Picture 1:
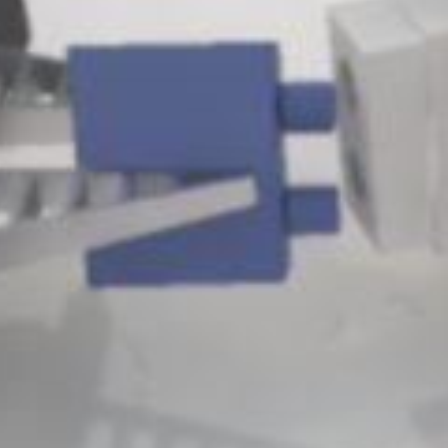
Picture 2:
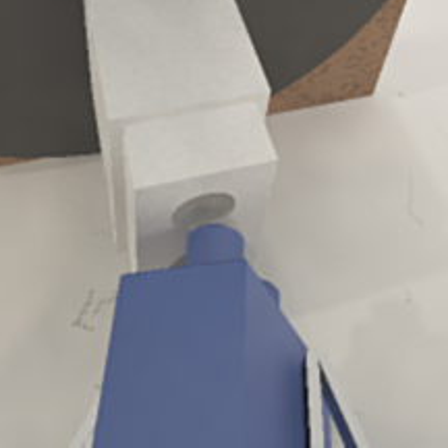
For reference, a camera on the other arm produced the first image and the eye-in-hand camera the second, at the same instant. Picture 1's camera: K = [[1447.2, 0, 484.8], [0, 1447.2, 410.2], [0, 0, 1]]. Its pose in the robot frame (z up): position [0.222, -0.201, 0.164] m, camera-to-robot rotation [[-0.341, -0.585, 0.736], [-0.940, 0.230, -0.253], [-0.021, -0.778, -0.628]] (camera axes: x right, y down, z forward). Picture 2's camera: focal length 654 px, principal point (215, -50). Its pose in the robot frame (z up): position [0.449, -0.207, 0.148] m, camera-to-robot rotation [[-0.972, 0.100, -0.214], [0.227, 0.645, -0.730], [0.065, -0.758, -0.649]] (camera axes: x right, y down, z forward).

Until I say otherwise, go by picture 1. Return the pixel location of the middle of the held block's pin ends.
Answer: (337, 158)
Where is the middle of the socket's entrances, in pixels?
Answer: (353, 132)
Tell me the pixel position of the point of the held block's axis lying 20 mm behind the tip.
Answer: (215, 161)
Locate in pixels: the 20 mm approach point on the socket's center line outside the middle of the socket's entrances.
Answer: (236, 156)
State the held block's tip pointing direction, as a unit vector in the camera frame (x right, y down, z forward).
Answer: [1.00, -0.03, 0.05]
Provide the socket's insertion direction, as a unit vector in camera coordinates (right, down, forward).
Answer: [0.93, -0.25, 0.28]
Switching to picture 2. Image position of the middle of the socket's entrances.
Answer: (201, 238)
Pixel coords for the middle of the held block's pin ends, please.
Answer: (235, 263)
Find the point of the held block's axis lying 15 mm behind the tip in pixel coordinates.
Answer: (231, 375)
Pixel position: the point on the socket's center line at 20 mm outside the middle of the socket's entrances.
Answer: (238, 384)
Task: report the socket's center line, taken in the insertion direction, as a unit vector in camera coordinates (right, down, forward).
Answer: [-0.26, -0.64, 0.72]
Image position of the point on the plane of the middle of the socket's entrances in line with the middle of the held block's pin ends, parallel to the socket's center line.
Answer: (227, 237)
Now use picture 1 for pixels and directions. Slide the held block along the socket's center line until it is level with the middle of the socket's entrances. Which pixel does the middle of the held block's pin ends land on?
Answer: (361, 153)
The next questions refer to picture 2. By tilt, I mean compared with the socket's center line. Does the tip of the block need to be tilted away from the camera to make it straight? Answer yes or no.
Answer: no
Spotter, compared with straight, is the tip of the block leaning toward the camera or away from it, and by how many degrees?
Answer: Away from the camera, 5°
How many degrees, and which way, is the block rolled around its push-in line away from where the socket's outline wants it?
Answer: 24° counterclockwise.
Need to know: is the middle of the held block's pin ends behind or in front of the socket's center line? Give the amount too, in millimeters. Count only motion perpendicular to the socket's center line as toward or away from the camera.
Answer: 3 mm behind
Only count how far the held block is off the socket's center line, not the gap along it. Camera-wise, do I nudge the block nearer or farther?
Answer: nearer
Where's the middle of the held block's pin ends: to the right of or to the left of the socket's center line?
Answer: right
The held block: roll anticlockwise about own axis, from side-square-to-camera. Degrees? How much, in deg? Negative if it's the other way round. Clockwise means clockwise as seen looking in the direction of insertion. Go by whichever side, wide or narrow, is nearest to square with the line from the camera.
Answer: 20
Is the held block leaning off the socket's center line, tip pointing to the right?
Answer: yes
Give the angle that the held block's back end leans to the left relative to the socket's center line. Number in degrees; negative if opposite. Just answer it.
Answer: 18
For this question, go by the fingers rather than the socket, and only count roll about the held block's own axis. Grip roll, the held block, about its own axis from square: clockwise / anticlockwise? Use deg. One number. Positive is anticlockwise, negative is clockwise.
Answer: 24
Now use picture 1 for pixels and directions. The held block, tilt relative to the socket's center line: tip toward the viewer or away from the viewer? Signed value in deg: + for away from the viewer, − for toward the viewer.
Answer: -15
